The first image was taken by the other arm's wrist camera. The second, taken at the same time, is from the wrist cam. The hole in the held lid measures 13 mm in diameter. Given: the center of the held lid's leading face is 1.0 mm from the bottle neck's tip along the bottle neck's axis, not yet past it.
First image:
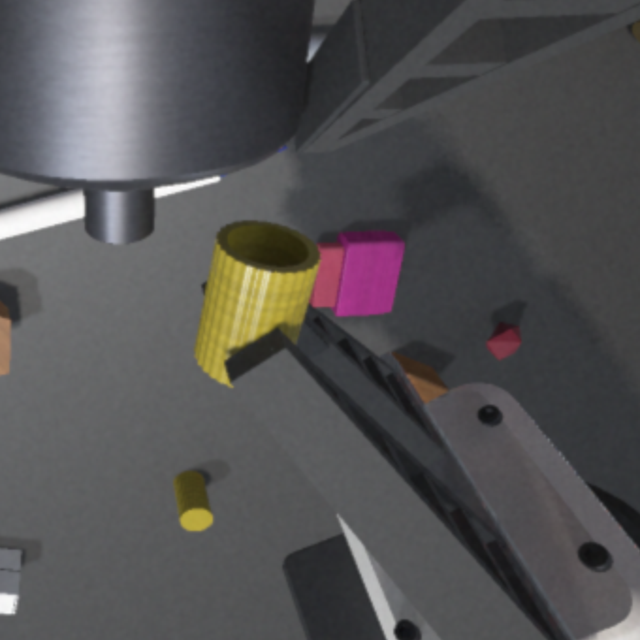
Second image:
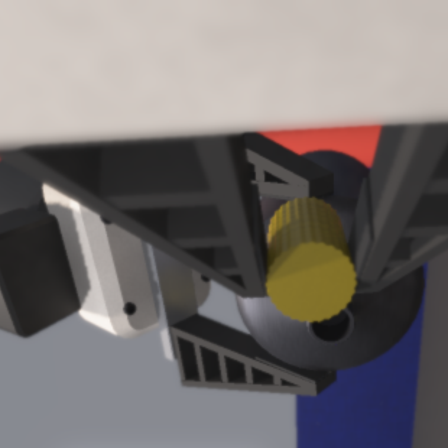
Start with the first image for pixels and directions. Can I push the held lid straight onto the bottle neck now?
No. Tilt the held lid's back end 6° to the right, pivoting on its leading end. Move the held lid 24.4 mm to the left and 1.5 mm further from the camera. Then slide it straight on.
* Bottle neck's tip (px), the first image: (119, 228)
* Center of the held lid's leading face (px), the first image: (267, 245)
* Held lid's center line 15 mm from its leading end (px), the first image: (250, 318)
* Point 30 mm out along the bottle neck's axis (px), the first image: (120, 366)
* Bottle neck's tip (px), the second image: (331, 324)
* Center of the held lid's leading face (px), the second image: (305, 233)
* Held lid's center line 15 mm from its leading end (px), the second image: (308, 262)
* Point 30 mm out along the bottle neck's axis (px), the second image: (337, 394)
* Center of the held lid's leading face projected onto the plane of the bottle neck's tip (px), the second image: (305, 232)
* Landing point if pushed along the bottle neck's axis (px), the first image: (268, 239)
